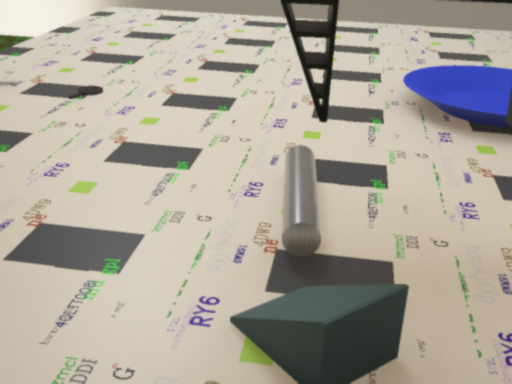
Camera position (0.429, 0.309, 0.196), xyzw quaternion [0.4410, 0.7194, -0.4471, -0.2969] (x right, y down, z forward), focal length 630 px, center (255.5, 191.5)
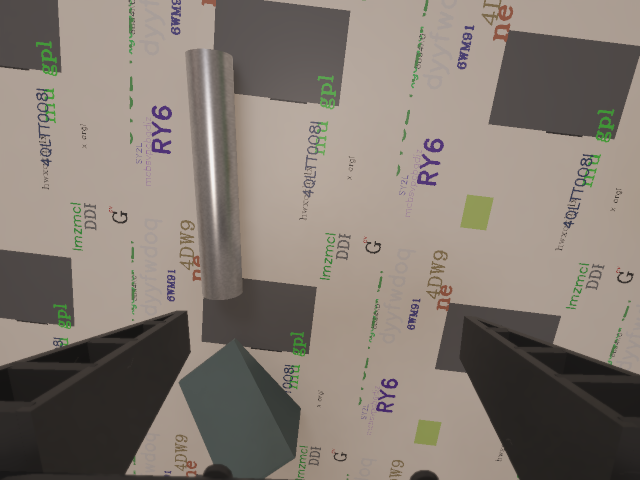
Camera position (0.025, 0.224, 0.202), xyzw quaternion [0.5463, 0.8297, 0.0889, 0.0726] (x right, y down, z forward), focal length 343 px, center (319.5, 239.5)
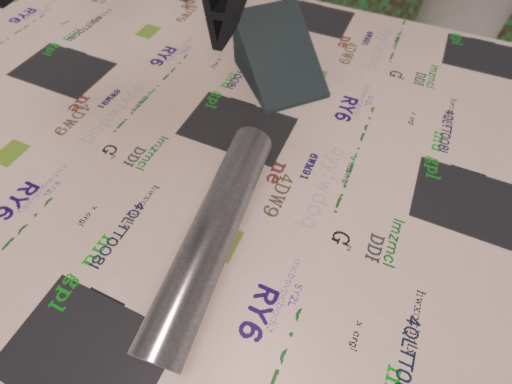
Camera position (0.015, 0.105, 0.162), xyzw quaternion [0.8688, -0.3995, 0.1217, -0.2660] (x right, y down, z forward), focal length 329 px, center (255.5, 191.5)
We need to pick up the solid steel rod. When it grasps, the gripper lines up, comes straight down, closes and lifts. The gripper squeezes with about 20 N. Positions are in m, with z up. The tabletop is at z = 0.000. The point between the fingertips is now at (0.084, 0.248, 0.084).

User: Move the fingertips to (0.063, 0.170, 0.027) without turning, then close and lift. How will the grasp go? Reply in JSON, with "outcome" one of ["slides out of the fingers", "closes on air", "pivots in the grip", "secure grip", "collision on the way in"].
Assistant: {"outcome": "closes on air"}

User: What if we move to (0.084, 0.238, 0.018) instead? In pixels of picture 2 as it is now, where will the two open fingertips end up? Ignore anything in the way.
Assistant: (219, 268) and (401, 271)

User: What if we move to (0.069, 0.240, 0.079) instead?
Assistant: (187, 283) and (457, 288)

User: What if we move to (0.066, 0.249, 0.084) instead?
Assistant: (206, 290) and (488, 296)

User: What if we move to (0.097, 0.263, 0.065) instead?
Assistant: (228, 348) and (461, 353)

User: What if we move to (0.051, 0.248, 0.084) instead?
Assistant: (217, 255) and (506, 260)

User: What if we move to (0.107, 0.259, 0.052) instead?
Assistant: (221, 348) and (434, 352)

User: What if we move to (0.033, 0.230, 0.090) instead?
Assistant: (177, 190) and (493, 194)

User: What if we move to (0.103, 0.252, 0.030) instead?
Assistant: (224, 315) and (414, 318)
